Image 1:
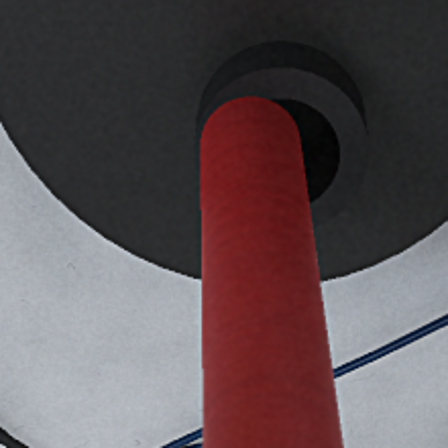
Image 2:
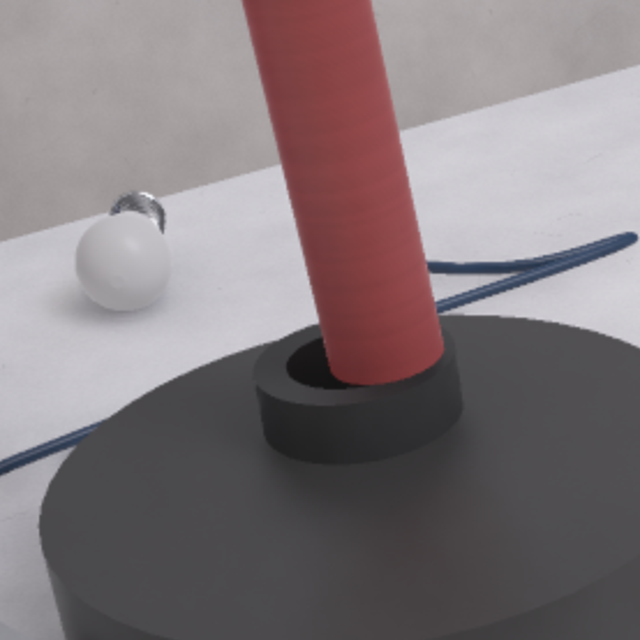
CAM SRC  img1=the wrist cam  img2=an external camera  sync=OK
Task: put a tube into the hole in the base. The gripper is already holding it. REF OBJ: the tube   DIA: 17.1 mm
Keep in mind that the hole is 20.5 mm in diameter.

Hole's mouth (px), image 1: (281, 157)
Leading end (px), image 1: (250, 146)
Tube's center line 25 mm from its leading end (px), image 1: (256, 229)
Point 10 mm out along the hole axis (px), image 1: (281, 188)
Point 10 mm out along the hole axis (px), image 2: (344, 296)
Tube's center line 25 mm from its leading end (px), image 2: (351, 200)
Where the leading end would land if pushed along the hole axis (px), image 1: (250, 144)
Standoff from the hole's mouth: 0.7 mm
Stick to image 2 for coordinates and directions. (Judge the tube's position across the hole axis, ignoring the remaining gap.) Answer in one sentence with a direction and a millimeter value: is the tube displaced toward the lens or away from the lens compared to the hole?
It is displaced 3.0 mm toward the lens.
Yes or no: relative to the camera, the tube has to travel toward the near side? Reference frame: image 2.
No
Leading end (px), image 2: (387, 357)
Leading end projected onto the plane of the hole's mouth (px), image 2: (388, 361)
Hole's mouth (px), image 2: (354, 357)
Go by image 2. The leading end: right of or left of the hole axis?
Right
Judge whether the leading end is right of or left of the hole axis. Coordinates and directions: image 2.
Right
